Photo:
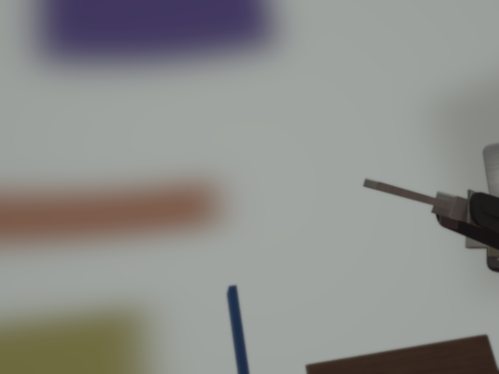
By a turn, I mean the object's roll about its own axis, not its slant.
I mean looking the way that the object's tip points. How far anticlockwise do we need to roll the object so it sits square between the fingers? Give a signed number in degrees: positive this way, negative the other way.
-18
